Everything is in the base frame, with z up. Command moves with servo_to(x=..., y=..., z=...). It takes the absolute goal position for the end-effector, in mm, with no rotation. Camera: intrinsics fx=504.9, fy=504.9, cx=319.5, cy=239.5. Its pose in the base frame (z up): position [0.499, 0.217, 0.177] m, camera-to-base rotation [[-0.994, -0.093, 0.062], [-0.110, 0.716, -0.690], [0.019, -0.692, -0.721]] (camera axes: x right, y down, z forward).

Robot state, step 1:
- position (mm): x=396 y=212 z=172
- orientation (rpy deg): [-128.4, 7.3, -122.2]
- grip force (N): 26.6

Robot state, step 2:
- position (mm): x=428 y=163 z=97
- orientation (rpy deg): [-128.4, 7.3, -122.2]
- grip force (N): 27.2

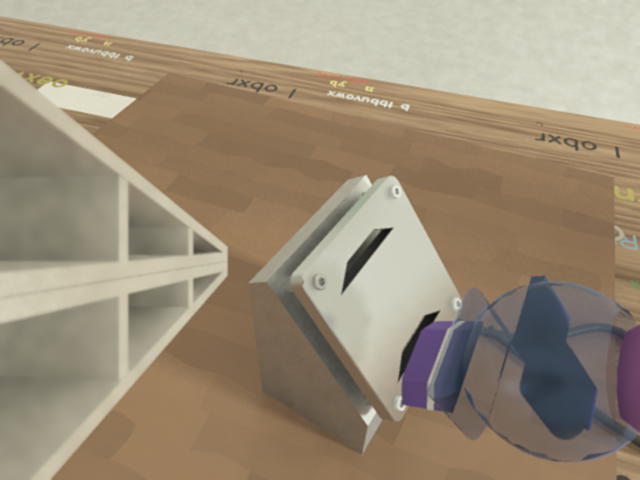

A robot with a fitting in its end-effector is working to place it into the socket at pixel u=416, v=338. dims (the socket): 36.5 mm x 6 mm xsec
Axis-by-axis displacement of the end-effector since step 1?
x=32 y=-49 z=-75
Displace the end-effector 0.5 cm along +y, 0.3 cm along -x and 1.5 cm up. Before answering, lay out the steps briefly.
Now at x=428 y=163 z=97
Move by x=-3 y=5 z=15
x: 428 - 3 = 425
y: 163 + 5 = 168
z: 97 + 15 = 112
So: servo_to(x=425, y=168, z=112)
